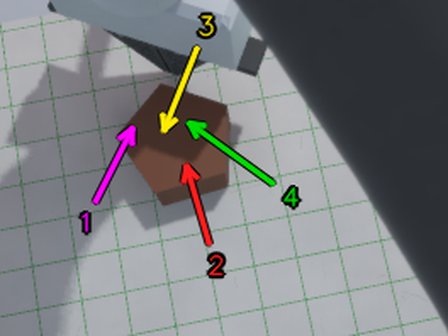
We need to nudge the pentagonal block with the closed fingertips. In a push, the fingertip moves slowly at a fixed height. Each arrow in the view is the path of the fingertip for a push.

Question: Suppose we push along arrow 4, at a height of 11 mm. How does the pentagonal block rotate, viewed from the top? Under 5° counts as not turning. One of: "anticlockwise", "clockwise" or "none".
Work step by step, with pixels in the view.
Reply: The push goes from (272, 183) to (189, 123).
In the view, it goes mostly left.
The center of mass is at (180, 146).
The push's line passes above the center of mass.
Pushing left, above the center of mass, turns it counterclockwise.
Answer: anticlockwise
